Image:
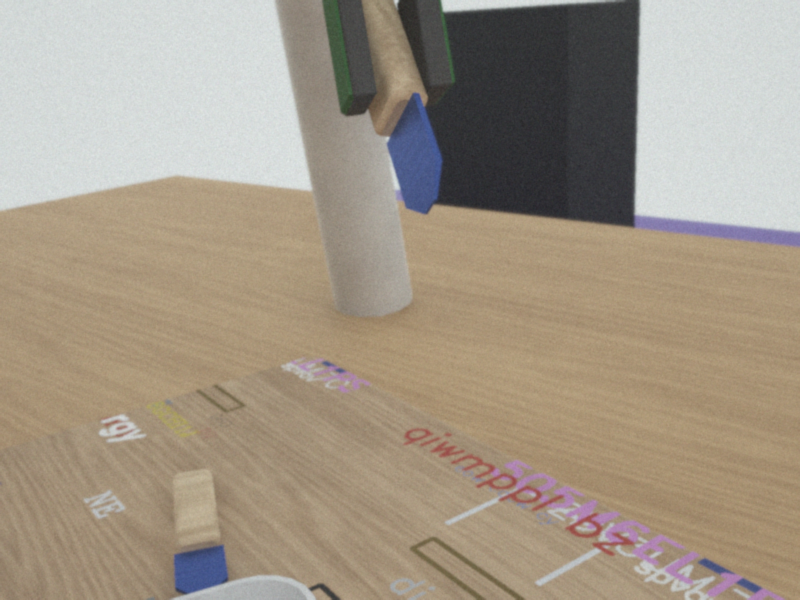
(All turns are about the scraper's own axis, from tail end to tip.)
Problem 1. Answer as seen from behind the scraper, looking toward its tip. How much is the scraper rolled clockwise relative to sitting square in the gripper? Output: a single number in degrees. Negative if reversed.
-18
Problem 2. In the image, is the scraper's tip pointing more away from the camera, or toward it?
Toward
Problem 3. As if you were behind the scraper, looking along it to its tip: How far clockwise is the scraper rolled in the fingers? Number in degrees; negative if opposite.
-18
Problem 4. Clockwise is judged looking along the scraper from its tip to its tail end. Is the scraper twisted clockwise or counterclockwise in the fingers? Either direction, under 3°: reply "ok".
Clockwise
